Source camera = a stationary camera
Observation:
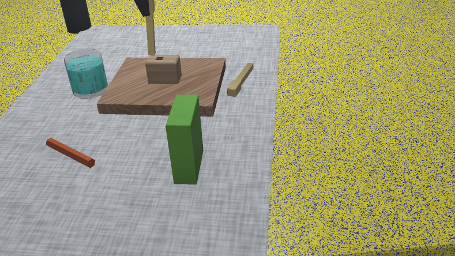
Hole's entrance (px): [159, 58]
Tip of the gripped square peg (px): [151, 53]
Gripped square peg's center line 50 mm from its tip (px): [149, 16]
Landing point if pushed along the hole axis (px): [152, 59]
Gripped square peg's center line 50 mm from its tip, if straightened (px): [146, 15]
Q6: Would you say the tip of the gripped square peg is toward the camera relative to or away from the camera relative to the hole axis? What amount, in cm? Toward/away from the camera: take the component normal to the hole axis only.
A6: Hard to tell from this view: probably between 0.5 cm toward and 0.8 cm away. A closer look or another angle would help.
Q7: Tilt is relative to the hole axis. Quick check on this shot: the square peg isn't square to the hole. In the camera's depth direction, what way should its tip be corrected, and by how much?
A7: Toward the camera, 4.1°
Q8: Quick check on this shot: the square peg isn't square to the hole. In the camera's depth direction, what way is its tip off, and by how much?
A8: Away from the camera, 4.1°
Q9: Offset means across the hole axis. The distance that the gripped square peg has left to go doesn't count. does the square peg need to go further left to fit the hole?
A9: no
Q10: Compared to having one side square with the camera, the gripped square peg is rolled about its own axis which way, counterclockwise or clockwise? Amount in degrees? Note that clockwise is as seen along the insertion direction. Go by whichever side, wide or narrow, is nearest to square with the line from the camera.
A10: Hard to tell from this view: probably between 72.0° clockwise and 0.0°. I'd look again from closer, or from another side.
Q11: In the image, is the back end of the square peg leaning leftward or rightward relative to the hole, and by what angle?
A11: Rightward, 4.5°
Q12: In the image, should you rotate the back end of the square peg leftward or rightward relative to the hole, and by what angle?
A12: Leftward, 4.5°
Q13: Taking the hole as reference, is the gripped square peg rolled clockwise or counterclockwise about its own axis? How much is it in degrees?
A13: Unclear from this view: somewhere between 50.0° clockwise and 23.0° counterclockwise. A closer look or another angle would help.
